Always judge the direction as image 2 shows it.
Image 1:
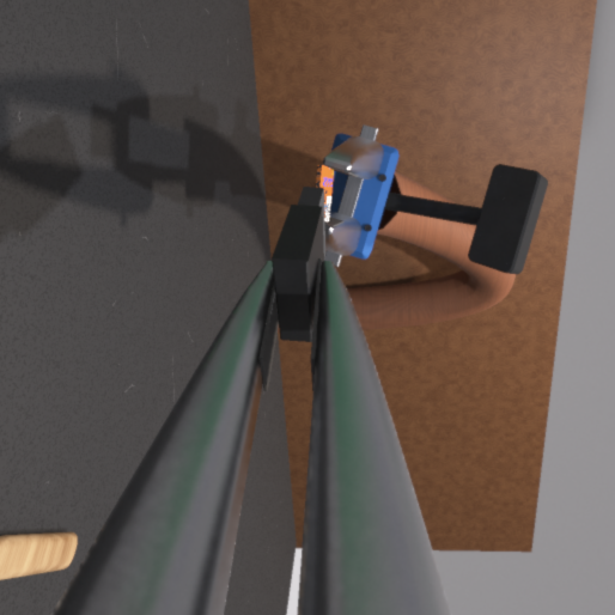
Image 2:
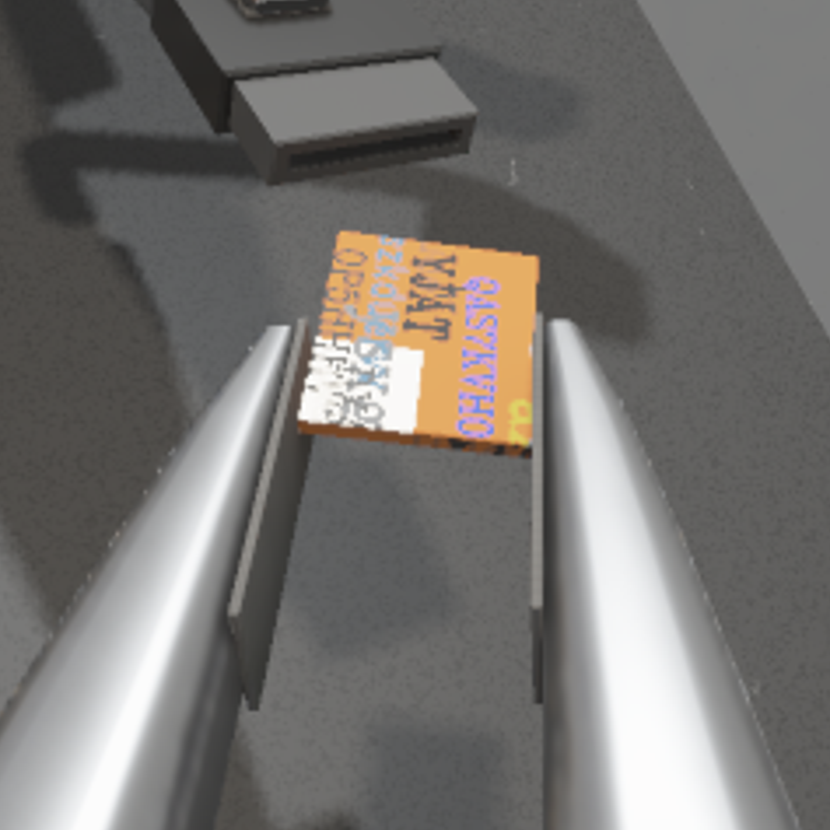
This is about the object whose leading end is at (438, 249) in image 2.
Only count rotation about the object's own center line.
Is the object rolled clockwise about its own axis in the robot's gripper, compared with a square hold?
yes
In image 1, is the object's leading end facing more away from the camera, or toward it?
toward
